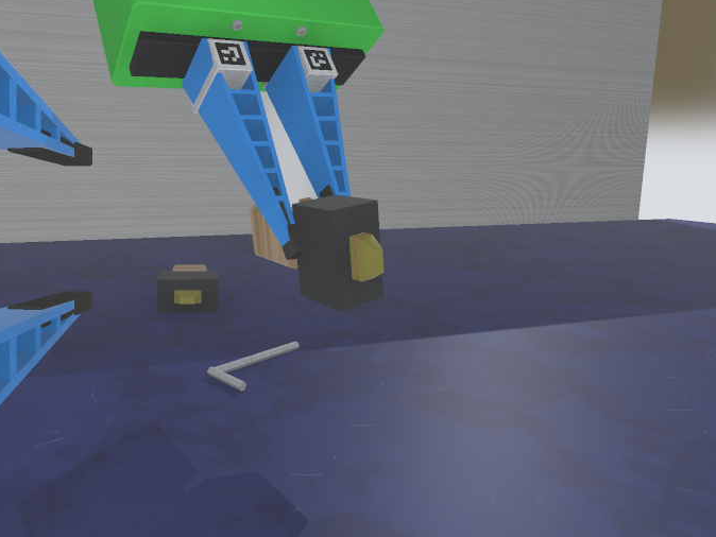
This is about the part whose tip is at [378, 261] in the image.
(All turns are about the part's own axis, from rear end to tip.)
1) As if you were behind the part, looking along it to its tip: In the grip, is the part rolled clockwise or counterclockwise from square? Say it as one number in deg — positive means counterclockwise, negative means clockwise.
-7
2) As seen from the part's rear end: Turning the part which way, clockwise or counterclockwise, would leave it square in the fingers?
counterclockwise
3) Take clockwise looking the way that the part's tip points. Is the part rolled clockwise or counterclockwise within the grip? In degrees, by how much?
clockwise, 7°
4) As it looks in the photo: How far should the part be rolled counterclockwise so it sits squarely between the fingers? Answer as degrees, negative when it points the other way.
-7
